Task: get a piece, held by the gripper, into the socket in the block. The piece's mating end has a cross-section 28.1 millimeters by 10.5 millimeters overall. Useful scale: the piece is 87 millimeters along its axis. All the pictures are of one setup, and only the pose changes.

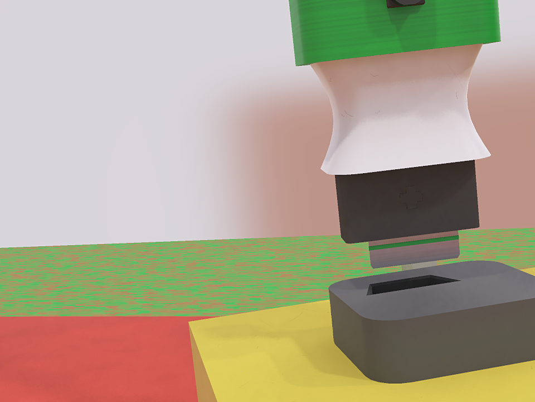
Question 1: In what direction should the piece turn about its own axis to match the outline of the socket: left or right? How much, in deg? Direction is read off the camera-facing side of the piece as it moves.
Right, 8°
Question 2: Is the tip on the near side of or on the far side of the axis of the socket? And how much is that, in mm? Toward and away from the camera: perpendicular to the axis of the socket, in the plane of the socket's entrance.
Far side, 0.7 mm
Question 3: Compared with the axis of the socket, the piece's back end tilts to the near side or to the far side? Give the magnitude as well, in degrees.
Near side, 1°
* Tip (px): [411, 259]

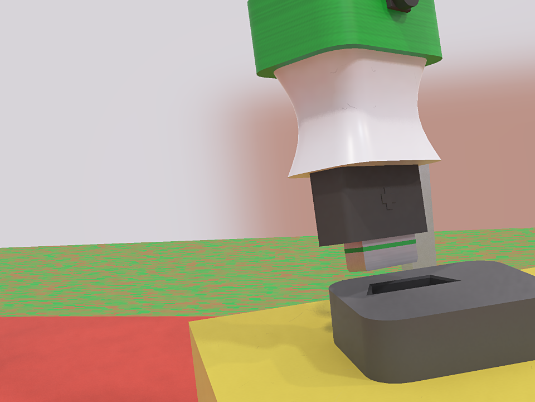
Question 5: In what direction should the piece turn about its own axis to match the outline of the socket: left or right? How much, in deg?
Left, 36°
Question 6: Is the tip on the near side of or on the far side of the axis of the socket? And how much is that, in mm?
Near side, 2.8 mm
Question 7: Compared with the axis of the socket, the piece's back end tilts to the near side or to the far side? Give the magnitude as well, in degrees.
Far side, 11°
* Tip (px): [379, 267]

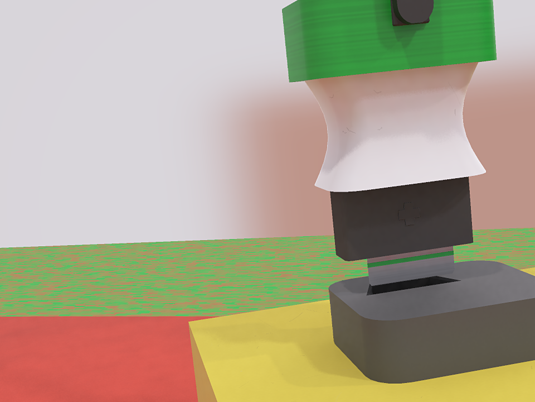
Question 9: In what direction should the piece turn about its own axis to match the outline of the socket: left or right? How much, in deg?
0°
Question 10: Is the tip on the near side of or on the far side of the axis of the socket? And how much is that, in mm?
0.0 mm
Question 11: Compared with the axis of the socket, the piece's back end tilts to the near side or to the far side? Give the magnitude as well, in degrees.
0°
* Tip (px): [406, 276]

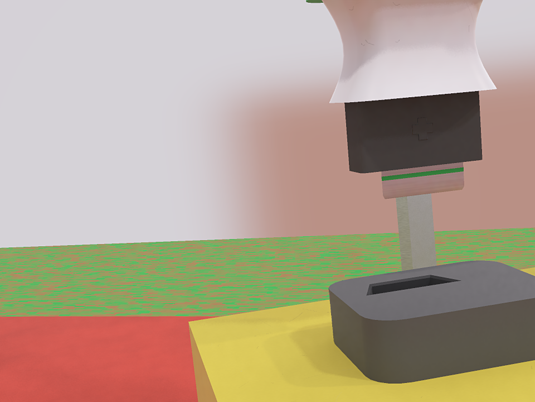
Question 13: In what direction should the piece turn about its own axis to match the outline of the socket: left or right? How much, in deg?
Left, 3°
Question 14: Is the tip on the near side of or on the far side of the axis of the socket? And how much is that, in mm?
Far side, 11.7 mm
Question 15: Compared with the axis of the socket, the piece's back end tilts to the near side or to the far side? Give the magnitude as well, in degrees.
0°
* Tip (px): [417, 192]

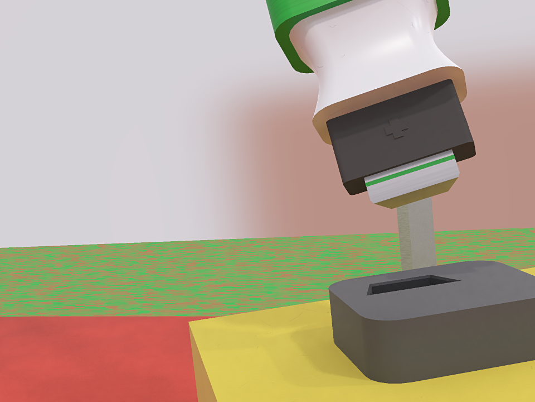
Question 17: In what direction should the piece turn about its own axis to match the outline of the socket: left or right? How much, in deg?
Right, 24°
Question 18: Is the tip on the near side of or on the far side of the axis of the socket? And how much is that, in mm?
Near side, 0.3 mm
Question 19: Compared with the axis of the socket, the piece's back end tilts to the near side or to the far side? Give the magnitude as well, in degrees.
Far side, 28°
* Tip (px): [417, 195]

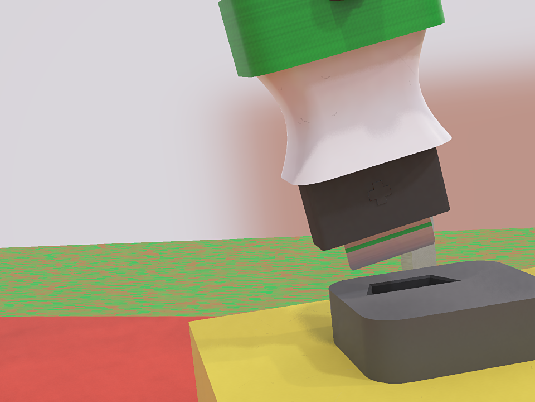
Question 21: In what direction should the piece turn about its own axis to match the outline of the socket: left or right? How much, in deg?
0°
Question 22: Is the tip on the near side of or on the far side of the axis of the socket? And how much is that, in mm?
Near side, 4.4 mm
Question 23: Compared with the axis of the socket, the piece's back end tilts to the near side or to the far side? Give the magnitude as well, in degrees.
Near side, 6°
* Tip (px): [387, 253]
